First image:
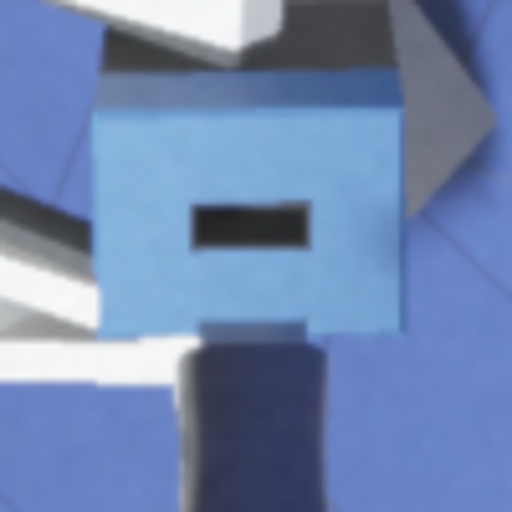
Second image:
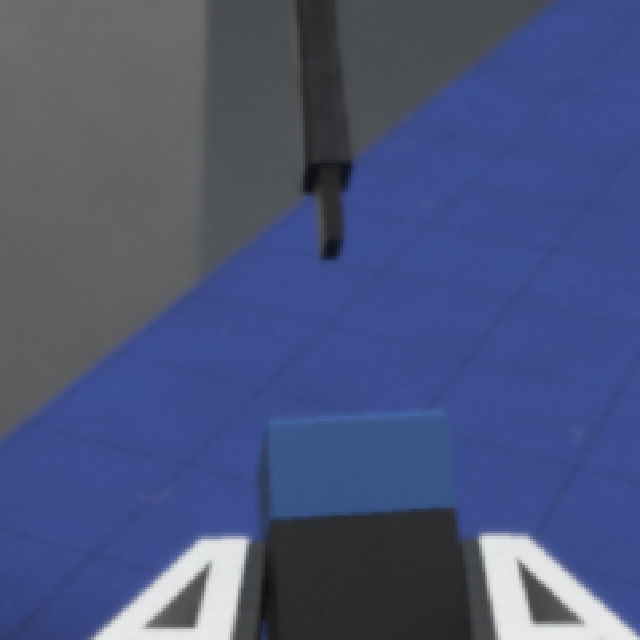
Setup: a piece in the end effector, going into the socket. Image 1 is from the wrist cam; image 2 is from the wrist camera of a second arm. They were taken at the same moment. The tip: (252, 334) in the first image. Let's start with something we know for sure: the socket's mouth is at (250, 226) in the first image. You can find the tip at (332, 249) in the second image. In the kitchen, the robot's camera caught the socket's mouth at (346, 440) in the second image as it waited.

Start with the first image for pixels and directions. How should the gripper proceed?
It's lined up and straight, so slide it straight in.
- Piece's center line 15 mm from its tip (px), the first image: (253, 447)
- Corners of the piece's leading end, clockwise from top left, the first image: (196, 319), (306, 317), (306, 348), (197, 350)
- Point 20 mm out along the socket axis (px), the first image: (252, 355)
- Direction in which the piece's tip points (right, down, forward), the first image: [-0.03, -0.19, 0.98]
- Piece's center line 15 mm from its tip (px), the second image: (320, 94)
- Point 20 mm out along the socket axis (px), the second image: (329, 216)
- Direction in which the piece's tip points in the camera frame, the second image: [0.09, 0.91, -0.41]
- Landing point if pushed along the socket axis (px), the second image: (346, 440)
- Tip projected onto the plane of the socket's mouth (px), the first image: (250, 226)
